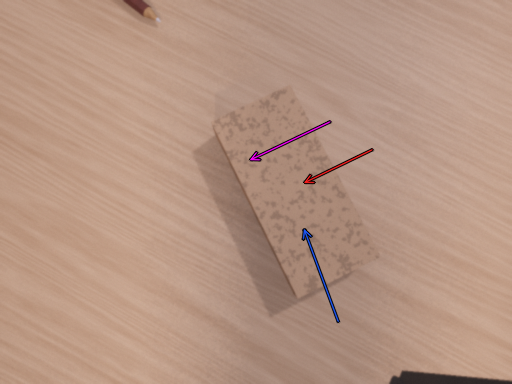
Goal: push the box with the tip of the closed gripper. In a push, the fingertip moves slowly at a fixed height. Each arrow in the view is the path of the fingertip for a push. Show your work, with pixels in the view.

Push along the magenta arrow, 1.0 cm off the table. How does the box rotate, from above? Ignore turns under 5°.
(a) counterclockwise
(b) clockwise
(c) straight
Center of mass: (291, 191)
Path: (329, 121) to (251, 159)
Looking along the push, its line passes 3.1 cm right of the center of mass.
Pushing on the right turns it counterclockwise.
Answer: a
